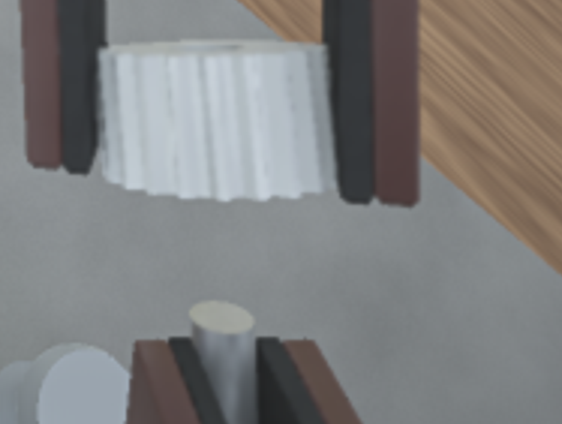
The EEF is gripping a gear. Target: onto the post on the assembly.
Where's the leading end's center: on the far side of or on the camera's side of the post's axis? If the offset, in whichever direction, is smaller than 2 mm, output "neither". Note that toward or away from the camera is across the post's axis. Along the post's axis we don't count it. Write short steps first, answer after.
Leading end at [217, 175], post at [221, 316]
Gap along the axis ≈ 14.6 mm
Pushed straight on, it lands at [223, 335]
Its miss has a component of 18.3 px towards the camera
Scale that way ≈ 5.78 px/mm
Offset = 18.3 / 5.78 = 3.2 mm
=> camera's side
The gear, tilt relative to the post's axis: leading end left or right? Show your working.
Leading end at [217, 175]
10 mm back along its center line: [206, 61]
If it were straight, that would be at [212, 64]
The difference has a component of 6.2 px left
At about 11.83 px/mm, that's 6.2 / 11.83 = 0.5 mm
Its back end leans asin(0.5 / 10) = 3° that way, so its leading end points right
=> right
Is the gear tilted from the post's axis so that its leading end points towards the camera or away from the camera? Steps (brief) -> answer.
If it were straight, the gear would be seen about 69° from end-on
It's seen about 79° from end-on
Its back end leans 79 - 69 = 10° away from the camera, so its leading end points towards the camera
=> towards
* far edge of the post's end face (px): [220, 301]
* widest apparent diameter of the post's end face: 65 px
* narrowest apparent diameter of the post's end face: 31 px
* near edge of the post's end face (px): [222, 333]
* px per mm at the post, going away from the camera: 5.6
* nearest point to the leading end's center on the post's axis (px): [215, 162]
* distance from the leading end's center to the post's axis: 3.2 mm
